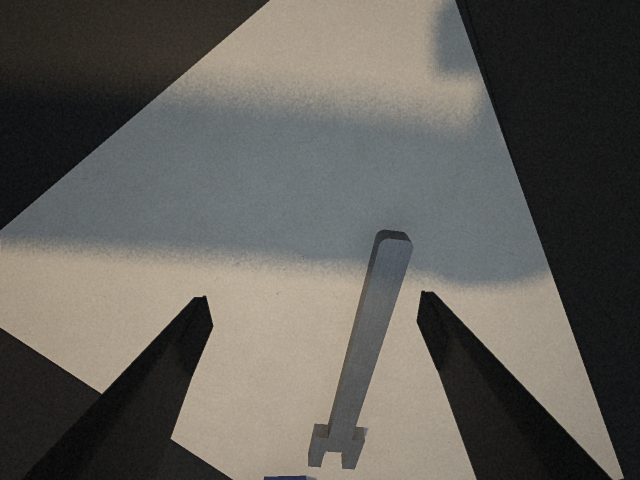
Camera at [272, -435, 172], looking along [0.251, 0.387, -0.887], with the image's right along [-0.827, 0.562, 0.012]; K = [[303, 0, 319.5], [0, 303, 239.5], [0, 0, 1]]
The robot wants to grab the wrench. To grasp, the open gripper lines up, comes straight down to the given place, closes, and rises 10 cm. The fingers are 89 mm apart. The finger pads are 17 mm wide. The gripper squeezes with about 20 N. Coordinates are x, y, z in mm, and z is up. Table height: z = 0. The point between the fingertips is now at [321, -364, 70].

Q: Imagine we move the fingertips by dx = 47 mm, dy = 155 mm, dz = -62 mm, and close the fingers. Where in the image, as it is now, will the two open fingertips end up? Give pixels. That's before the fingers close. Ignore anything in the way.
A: [320, 403] and [426, 400]

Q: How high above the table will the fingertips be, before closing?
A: 8 mm

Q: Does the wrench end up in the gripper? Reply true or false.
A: true

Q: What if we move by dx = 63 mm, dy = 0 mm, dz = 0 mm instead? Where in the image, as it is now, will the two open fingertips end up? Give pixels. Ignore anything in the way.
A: [114, 369] and [299, 364]

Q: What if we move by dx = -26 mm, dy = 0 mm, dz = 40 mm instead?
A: [232, 365] and [541, 358]

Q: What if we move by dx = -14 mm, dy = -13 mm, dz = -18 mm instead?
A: [224, 251] and [421, 247]

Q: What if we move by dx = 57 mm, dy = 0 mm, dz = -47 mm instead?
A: [165, 300] and [311, 297]
